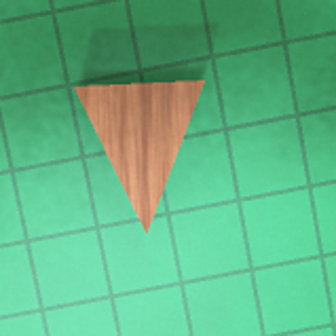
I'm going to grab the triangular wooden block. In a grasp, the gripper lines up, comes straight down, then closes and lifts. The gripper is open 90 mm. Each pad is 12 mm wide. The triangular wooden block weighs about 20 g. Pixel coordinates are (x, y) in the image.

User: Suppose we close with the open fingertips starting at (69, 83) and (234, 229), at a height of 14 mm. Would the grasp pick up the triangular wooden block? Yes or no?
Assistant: Yes
